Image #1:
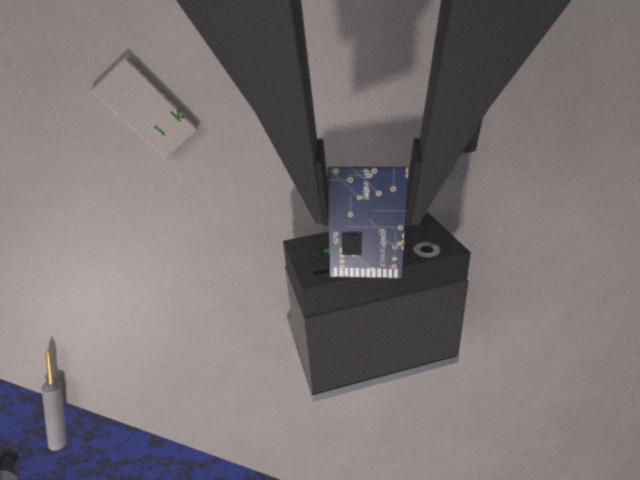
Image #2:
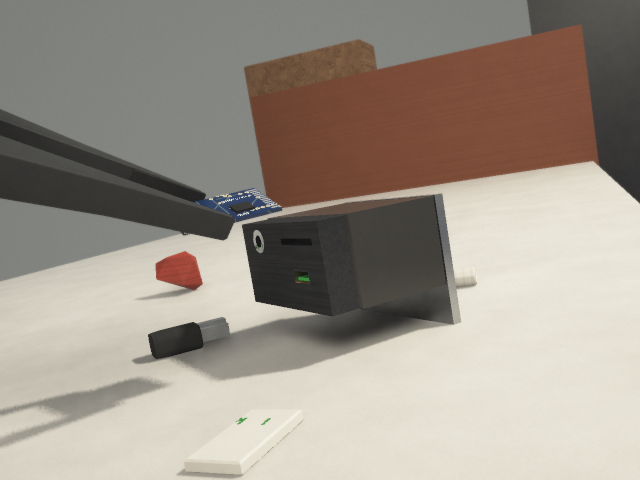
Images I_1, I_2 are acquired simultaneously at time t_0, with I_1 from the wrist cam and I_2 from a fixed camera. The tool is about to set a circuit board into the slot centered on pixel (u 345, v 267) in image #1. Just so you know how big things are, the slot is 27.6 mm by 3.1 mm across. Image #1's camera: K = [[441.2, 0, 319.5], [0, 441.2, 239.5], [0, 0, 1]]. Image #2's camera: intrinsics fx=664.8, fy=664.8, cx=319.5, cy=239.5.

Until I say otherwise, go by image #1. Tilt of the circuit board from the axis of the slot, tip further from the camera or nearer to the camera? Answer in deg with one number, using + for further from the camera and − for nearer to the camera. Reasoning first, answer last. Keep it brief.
If it were straight, the circuit board would be seen about 54° from end-on
It's seen about 58° from end-on
Its back end leans 58 - 54 = 4° further from the camera, so its tip points nearer to the camera
Answer: -4
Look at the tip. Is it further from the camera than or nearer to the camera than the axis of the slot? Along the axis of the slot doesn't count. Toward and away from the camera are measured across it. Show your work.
Image #1: tip at (365, 276), slot at (345, 267)
Image #2: tip at (268, 198), slot at (295, 241)
Let g be the gap along the axis, d the offset away from image #1's camera, and s the offset to the right in image #1
s ≈ 7.9 mm
In image #1 it looks -3.8 mm out along the axis: 0.82 g + 0.57 d - 0.01 s = -3.8
In image #2 it looks -20.2 mm across the axis (down is positive): 0.91 d - 0.41 s = -20.2
Solving: g = 8.4 mm, d = -18.6 mm
Answer: Nearer
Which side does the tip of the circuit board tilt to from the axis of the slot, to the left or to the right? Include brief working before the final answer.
Tip at (365, 276)
30 mm back along its center line: (366, 201)
If it were straight, that would be at (364, 204)
The difference has a component of 2.6 px to the right
At about 2.98 px/mm, that's 2.6 / 2.98 = 0.9 mm
Its back end leans asin(0.9 / 30) = 2° that way, so its tip points to the left
Answer: Left
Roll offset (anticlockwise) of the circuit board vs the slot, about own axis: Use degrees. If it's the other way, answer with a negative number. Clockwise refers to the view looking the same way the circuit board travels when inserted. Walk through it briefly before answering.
Across its tip, its midline runs from (330, 275) to (401, 277)
Matched to the slot, that would run from (331, 282) to (398, 270)
So it's rolled about 21° clockwise
Answer: -21
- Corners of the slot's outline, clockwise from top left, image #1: (312, 271), (374, 258), (377, 262), (314, 276)
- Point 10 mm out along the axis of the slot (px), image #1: (344, 246)
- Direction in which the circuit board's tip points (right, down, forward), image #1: [0.03, 0.89, 0.46]
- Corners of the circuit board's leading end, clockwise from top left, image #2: (254, 187), (282, 206), (282, 210), (254, 191)
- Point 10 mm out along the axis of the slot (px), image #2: (275, 246)
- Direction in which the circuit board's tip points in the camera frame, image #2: [0.86, -0.25, 0.45]
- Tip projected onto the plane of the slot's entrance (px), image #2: (285, 195)
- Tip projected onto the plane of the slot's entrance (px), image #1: (365, 294)
